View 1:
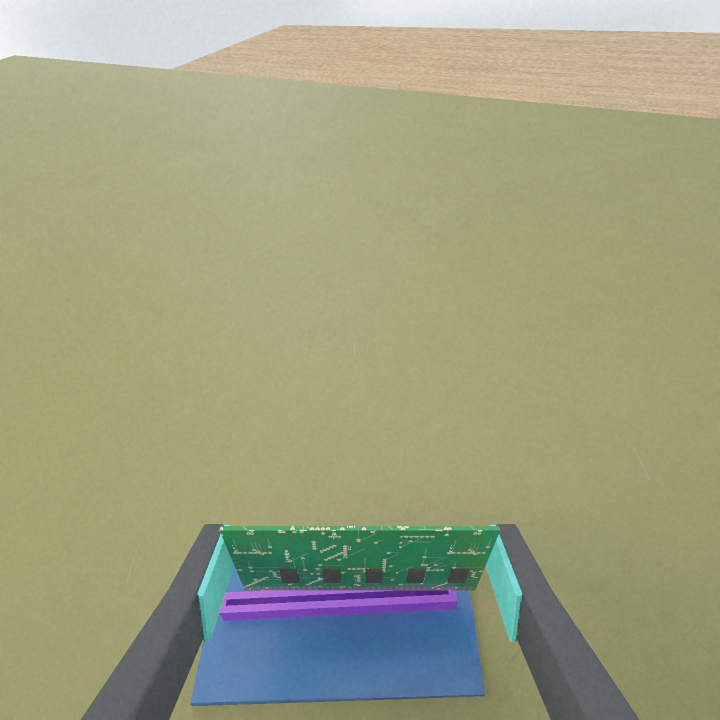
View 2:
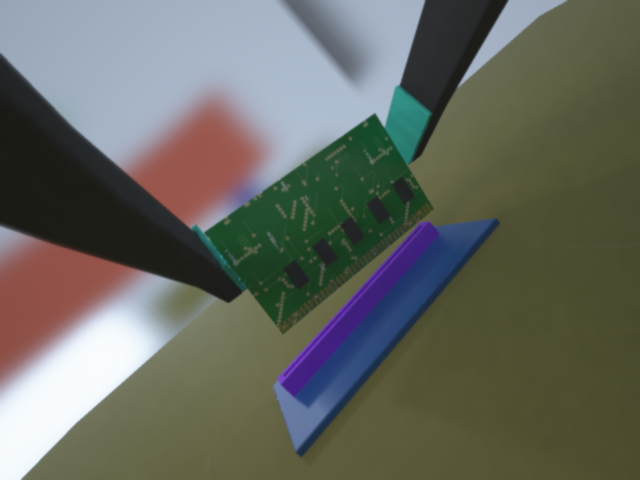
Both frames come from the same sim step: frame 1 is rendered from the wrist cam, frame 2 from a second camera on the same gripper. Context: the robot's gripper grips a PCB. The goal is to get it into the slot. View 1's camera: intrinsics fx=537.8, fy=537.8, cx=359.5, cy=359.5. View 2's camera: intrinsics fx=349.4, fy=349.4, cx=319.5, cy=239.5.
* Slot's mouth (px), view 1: (335, 597)
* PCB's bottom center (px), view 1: (360, 588)
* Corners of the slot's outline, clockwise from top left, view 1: (229, 599), (444, 588), (445, 594), (228, 605)
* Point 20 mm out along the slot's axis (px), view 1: (325, 571)
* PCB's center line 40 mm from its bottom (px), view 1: (360, 538)
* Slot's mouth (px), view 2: (356, 296)
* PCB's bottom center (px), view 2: (362, 267)
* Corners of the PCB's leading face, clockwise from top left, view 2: (286, 330), (428, 211), (431, 211), (287, 331)
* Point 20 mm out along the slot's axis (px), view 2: (322, 260)
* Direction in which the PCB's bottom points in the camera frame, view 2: [0.56, 0.80, 0.19]
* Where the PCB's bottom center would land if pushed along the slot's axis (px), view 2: (373, 278)
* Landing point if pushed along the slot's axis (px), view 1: (362, 596)
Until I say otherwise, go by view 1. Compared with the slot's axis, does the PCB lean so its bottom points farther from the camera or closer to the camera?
Farther
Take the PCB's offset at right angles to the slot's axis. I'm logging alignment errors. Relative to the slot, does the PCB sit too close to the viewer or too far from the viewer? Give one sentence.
It sits too close to the viewer.
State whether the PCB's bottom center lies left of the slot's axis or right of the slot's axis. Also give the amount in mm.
Right, 9.3 mm
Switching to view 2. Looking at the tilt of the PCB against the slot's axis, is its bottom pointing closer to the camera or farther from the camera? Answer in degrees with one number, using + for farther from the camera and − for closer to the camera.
3
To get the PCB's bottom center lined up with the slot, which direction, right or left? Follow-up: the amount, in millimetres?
Left, 9.7 mm
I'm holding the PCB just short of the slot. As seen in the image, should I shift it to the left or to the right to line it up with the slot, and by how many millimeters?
To the left, 9.7 mm
